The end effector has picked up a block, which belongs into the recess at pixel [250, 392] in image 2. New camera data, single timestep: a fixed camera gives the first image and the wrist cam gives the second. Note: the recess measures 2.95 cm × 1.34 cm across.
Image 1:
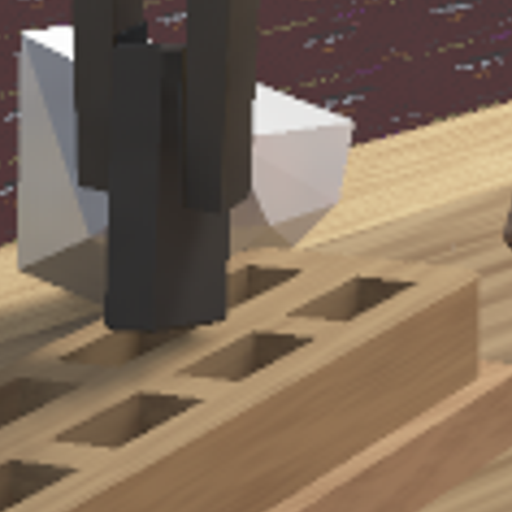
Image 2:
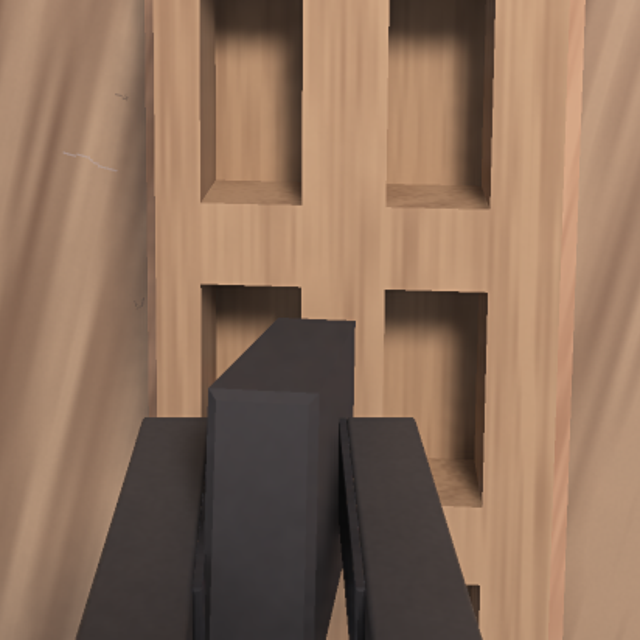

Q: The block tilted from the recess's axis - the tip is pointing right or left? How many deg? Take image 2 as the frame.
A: right, 4°
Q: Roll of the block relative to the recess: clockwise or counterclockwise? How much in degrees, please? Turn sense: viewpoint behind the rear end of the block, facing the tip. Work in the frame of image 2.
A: 0°
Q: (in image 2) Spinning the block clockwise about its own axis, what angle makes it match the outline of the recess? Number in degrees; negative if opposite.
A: 0
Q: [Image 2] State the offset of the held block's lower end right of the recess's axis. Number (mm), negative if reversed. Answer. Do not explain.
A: +9.1
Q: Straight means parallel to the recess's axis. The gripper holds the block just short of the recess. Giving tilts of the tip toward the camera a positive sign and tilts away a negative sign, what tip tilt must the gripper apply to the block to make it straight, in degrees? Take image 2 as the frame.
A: +10°
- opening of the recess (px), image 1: (129, 342)
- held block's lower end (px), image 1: (166, 326)
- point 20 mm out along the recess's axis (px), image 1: (125, 236)
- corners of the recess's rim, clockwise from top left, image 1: (53, 360), (139, 317), (202, 324), (118, 367)
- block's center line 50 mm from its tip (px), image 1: (175, 53)
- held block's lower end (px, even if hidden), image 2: (315, 420)
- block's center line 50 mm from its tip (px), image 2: (261, 537)
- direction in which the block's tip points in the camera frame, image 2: [0.13, 0.06, 0.99]
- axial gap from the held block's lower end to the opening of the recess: 4.3 mm
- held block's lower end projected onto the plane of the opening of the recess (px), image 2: (317, 407)
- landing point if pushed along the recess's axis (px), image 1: (167, 349)
